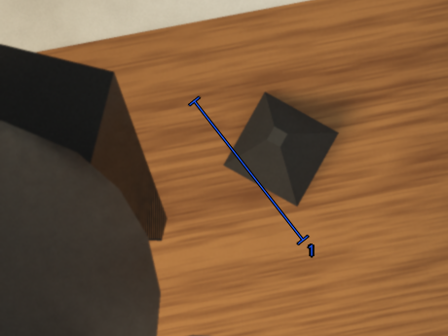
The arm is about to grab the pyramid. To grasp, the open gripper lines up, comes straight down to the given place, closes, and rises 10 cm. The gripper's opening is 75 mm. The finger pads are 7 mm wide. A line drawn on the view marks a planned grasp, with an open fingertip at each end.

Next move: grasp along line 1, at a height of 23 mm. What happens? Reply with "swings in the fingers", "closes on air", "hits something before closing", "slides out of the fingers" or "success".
closes on air
